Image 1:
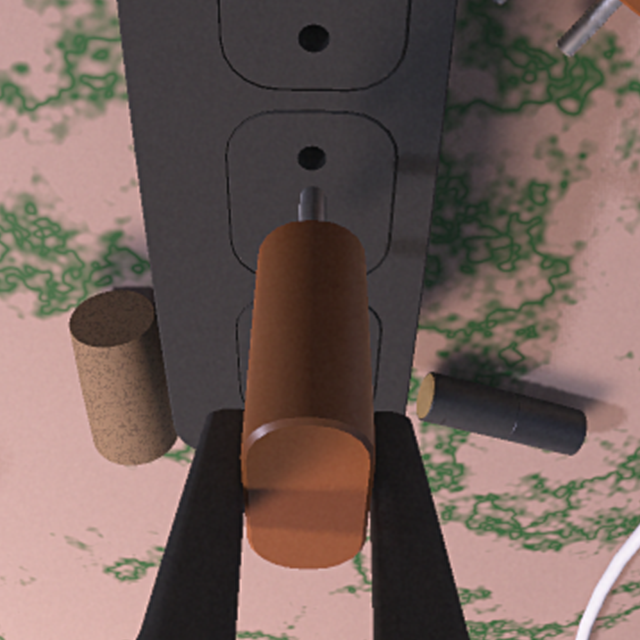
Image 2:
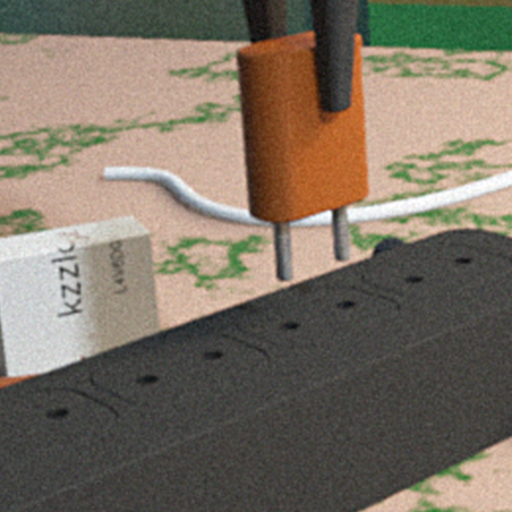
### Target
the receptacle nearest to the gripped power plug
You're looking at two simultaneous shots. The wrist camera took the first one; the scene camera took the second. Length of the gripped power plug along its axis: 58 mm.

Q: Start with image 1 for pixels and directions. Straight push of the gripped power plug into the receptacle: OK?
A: Yes. It's lined up and straight, so guide it straight in.
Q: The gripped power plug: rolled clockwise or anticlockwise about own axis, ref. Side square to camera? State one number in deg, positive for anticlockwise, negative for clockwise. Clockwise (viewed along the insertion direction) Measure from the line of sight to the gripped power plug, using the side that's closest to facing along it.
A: 0
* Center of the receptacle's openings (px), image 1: (311, 200)
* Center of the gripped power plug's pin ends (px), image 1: (312, 239)
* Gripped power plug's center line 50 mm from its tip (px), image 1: (308, 455)
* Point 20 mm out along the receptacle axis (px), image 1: (309, 265)
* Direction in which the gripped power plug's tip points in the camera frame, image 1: [0.02, -0.79, 0.61]
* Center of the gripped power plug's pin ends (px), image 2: (314, 269)
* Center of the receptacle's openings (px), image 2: (318, 315)
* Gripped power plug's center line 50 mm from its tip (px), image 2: (301, 76)
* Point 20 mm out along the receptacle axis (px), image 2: (313, 241)
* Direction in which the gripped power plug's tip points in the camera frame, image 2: [0.05, 0.95, 0.29]
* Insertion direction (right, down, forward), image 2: [0.05, 0.95, 0.30]
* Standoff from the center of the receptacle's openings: 12.4 mm
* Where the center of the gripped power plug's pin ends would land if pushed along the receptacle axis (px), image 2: (317, 315)
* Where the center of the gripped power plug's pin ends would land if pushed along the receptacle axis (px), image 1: (313, 200)
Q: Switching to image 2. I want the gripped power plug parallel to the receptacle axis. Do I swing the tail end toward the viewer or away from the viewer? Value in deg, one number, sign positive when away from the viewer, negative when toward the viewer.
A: 0
